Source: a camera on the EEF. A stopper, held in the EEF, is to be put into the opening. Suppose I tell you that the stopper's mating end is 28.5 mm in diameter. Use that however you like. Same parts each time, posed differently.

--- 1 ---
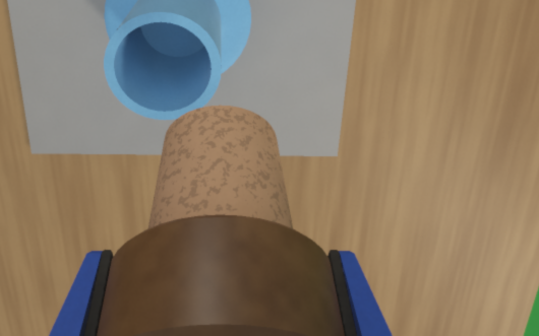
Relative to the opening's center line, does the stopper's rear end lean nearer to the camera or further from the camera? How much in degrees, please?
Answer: further, 18°

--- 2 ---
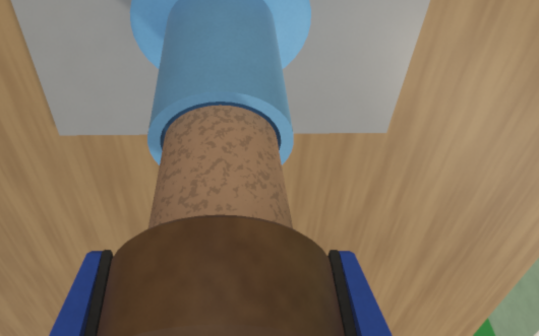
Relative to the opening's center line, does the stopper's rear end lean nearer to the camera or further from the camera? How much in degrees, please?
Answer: 0°

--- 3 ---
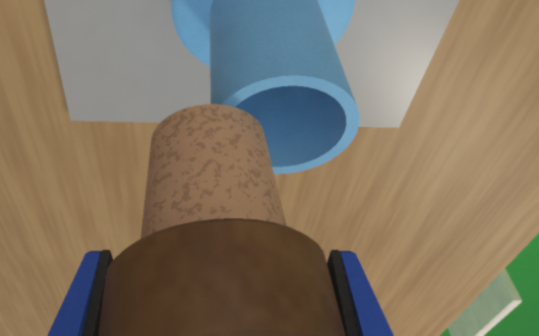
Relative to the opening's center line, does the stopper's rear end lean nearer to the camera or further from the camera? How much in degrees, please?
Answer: further, 1°

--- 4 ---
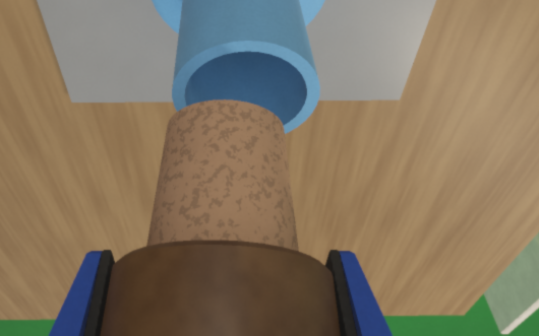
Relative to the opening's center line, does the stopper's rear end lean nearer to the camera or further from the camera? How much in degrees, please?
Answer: further, 9°

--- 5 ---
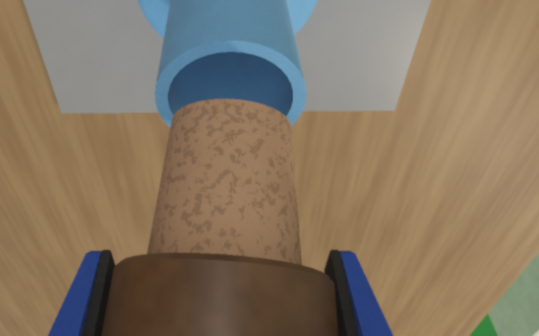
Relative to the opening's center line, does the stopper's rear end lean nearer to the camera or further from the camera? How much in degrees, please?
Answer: further, 17°

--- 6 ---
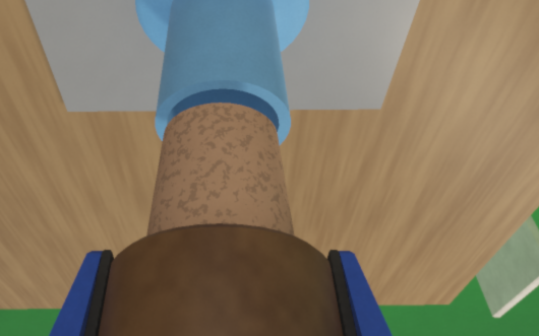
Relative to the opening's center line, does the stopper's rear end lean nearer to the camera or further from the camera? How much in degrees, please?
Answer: 0°

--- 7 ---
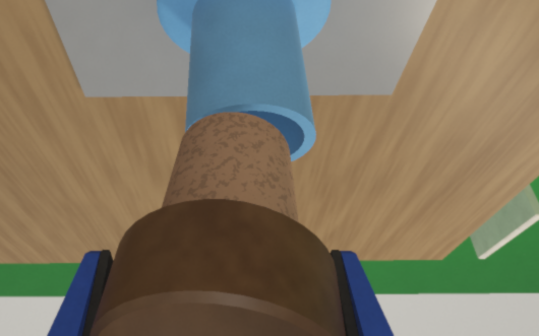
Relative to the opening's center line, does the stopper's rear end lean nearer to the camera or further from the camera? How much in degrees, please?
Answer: nearer, 18°

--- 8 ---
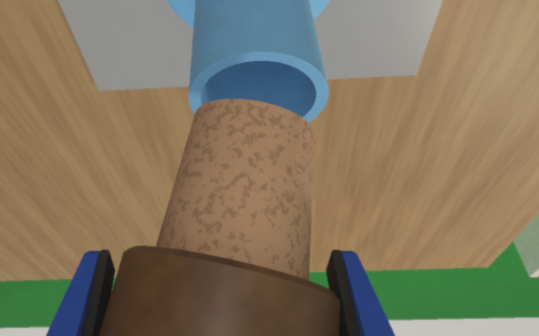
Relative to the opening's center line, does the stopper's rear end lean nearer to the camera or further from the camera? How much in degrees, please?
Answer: further, 10°
